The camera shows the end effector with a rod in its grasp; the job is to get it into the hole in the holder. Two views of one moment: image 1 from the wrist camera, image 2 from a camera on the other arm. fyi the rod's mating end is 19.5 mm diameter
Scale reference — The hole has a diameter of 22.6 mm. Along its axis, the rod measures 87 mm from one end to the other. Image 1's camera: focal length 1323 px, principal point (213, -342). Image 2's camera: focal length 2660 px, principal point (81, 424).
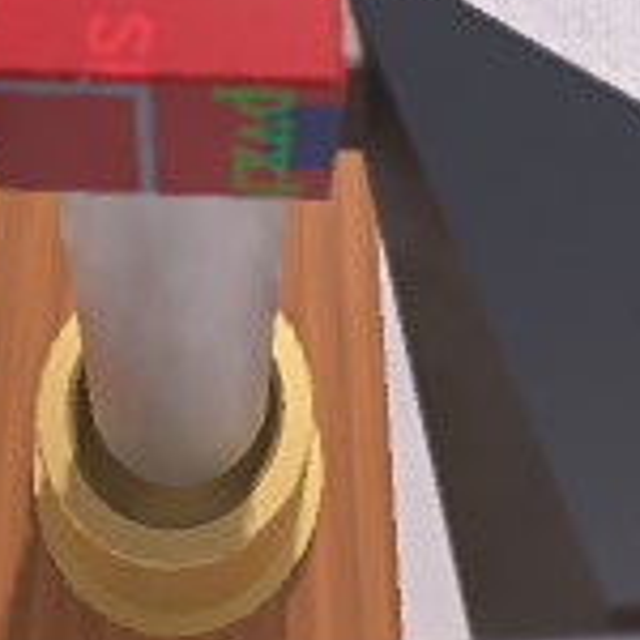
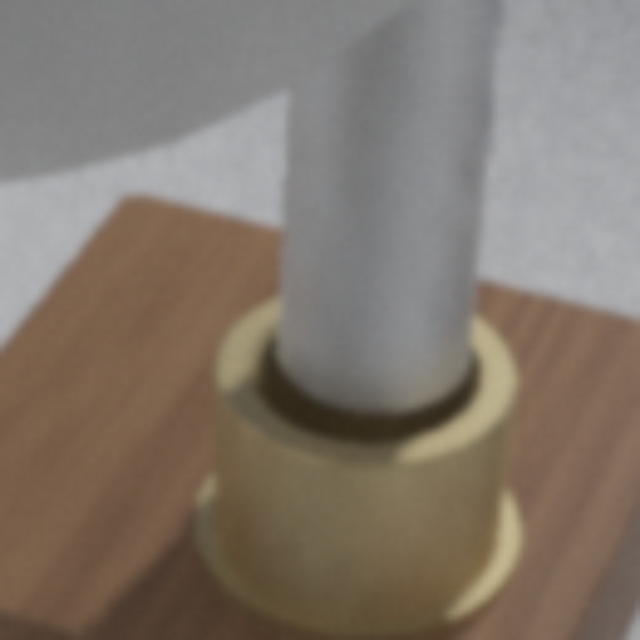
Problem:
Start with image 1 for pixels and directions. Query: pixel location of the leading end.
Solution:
(179, 385)

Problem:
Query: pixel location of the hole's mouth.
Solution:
(175, 402)

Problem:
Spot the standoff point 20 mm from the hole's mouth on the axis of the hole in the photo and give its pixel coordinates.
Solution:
(171, 334)

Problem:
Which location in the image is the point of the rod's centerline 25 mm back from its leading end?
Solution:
(176, 296)

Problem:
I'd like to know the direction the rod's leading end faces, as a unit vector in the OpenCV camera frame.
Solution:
[-0.01, 0.72, 0.69]

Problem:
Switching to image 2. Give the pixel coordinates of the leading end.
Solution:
(373, 351)

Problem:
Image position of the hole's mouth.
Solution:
(365, 369)

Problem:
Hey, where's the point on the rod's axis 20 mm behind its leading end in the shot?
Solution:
(384, 189)

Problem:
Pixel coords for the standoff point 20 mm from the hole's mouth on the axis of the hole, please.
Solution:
(374, 208)

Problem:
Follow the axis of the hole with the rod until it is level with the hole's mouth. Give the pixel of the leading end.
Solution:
(373, 363)

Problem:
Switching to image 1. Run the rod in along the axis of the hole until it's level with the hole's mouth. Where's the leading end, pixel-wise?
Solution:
(179, 390)

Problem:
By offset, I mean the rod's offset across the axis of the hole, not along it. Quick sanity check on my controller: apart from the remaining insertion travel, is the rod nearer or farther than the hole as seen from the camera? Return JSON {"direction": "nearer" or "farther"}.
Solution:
{"direction": "farther"}

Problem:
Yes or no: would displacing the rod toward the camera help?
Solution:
Yes

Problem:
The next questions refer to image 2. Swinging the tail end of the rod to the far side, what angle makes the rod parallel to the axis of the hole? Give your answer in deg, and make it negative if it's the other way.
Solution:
0
